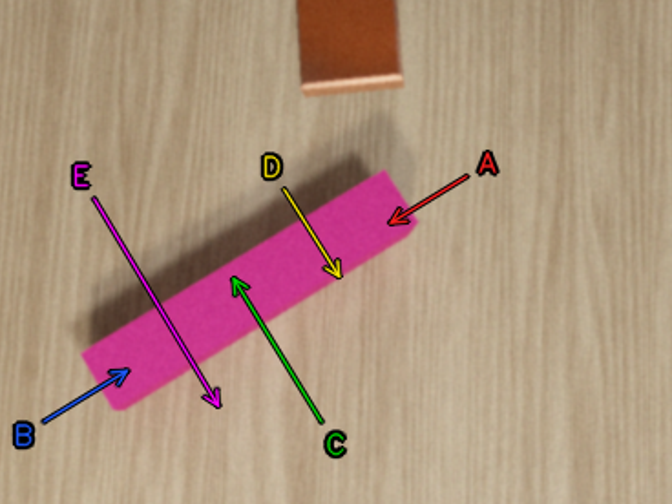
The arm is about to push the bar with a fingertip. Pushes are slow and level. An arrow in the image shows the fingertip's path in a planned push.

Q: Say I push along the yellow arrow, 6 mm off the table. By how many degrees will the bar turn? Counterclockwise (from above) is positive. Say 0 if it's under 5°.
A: -27
